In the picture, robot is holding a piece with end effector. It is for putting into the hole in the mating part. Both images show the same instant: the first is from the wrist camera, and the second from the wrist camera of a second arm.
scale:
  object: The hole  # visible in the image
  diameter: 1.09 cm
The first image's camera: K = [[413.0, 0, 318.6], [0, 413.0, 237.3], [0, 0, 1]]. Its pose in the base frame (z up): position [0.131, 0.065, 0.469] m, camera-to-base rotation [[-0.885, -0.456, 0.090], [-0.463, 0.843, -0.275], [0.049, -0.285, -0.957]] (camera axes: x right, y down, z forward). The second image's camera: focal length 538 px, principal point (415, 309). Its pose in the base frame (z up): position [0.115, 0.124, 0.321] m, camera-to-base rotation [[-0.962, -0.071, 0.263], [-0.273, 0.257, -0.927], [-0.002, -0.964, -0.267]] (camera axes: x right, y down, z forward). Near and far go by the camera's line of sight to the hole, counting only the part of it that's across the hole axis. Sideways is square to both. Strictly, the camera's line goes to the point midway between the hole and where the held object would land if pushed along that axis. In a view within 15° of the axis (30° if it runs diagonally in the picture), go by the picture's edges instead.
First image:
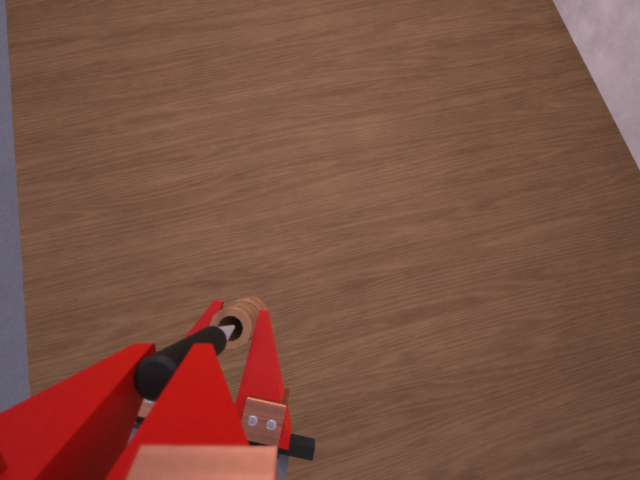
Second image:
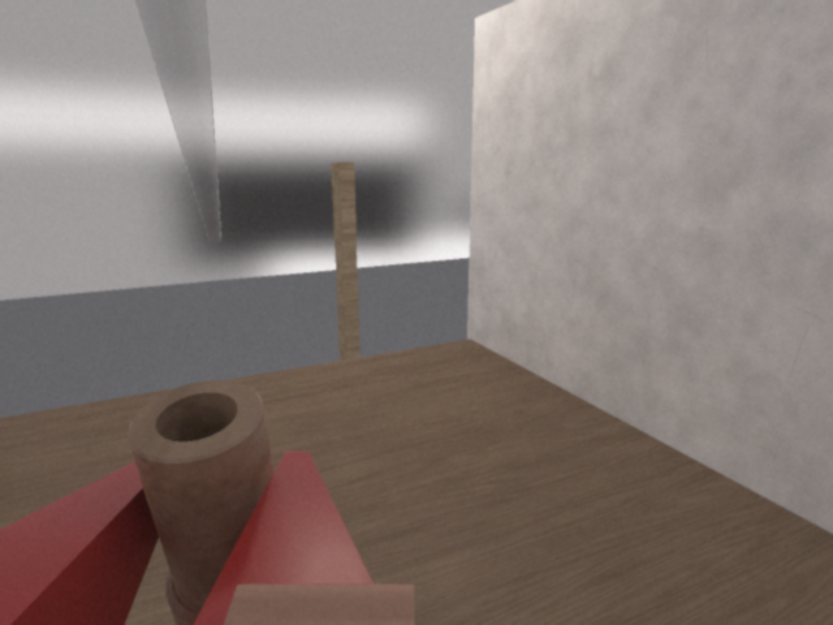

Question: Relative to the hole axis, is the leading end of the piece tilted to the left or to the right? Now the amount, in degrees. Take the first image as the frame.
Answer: 0.0°

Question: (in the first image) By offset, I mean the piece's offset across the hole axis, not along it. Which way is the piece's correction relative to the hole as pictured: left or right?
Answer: Left

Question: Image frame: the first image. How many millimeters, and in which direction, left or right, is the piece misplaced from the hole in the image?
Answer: 5.9 mm, right

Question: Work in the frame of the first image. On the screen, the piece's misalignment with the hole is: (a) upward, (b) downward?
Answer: (a) upward

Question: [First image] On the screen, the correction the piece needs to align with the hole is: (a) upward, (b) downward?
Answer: (b) downward
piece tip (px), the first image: (232, 327)
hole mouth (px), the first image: (230, 328)
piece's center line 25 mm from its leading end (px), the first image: (216, 338)
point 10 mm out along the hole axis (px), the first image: (224, 332)
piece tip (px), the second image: (215, 240)
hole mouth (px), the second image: (197, 415)
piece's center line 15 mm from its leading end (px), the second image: (192, 116)
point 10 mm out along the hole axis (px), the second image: (183, 355)
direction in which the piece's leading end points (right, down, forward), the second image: [0.00, 0.89, 0.46]
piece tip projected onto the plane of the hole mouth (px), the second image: (243, 394)
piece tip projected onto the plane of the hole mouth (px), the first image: (244, 319)
